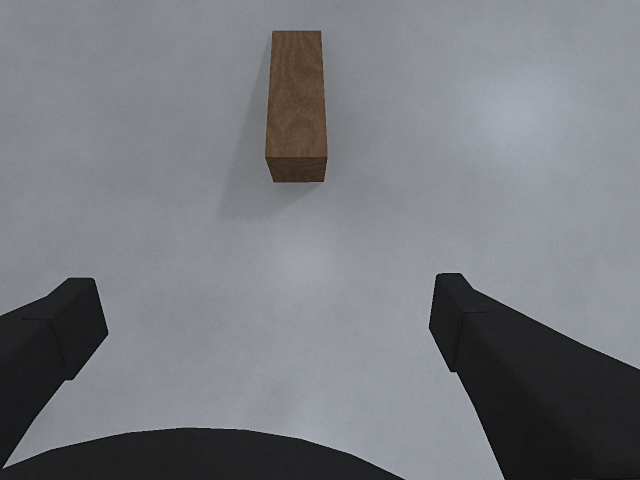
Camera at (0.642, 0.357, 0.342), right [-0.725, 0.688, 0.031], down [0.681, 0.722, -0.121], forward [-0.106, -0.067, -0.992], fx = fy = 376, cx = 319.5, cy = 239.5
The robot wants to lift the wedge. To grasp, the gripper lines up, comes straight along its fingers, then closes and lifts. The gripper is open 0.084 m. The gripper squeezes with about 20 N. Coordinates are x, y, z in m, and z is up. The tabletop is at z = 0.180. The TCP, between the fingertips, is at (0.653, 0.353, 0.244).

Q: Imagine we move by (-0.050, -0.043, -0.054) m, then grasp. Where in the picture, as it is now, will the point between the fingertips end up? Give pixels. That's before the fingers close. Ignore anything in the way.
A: (300, 139)

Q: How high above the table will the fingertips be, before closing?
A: 0.010 m

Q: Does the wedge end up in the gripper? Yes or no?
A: Yes

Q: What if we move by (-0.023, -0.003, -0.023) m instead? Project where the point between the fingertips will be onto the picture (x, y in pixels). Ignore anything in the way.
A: (322, 243)

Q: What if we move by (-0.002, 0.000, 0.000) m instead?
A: (276, 298)

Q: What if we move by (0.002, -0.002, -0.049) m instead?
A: (273, 297)

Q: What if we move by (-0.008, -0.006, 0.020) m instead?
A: (271, 260)

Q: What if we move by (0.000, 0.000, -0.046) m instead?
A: (281, 298)
